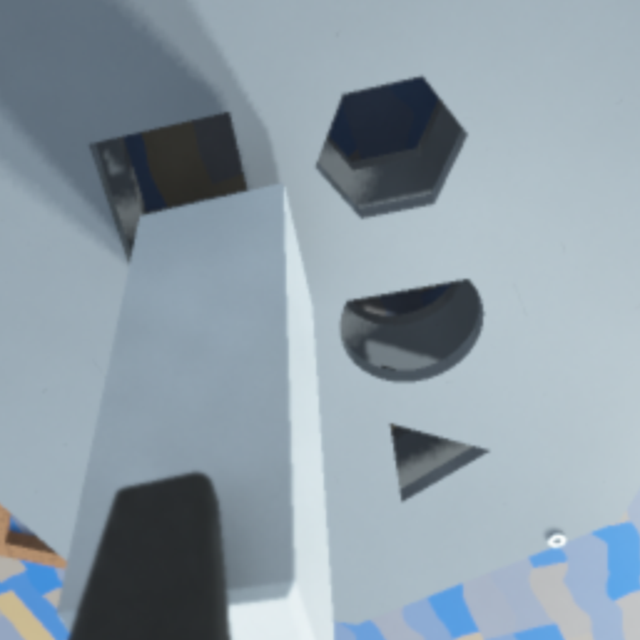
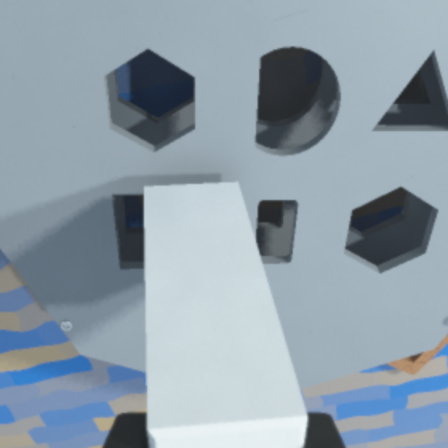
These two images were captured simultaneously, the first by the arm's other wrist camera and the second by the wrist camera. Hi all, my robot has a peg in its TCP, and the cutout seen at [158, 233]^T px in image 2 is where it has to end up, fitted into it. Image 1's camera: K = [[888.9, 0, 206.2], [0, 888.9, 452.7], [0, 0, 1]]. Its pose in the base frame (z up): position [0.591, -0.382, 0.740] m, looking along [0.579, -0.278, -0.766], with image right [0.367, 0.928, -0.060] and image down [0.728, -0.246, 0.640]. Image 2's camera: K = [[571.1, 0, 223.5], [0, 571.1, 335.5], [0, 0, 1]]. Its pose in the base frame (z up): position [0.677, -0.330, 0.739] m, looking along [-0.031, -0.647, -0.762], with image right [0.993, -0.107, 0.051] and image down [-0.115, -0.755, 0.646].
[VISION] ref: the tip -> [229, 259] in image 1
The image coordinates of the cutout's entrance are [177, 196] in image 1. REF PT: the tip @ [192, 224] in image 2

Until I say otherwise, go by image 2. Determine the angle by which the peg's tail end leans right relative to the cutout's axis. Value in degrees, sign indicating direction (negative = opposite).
3.6
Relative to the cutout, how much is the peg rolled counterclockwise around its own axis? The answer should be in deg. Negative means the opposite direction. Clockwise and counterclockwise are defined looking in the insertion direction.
1.3
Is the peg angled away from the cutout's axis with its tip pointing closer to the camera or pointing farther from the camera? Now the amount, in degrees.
0.0 deg
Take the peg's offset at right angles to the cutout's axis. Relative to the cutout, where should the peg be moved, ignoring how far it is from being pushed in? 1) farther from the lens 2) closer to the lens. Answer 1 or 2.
1
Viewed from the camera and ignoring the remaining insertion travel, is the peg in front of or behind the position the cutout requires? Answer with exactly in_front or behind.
in_front
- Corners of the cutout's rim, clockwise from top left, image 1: [88, 144], [229, 111], [260, 246], [130, 271]
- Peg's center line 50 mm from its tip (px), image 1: [219, 430]
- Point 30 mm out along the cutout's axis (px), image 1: [162, 269]
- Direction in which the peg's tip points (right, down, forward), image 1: [0.05, -0.69, 0.73]
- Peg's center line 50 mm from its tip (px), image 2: [207, 326]
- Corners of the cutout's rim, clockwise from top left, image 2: [111, 194], [200, 194], [200, 268], [119, 269]
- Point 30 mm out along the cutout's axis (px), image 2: [154, 286]
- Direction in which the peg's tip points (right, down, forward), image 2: [-0.11, -0.65, 0.75]
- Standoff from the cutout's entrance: 8.7 mm
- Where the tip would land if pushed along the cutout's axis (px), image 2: [192, 210]
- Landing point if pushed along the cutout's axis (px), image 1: [231, 239]
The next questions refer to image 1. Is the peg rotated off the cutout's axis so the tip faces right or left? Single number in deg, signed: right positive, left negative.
-1.1
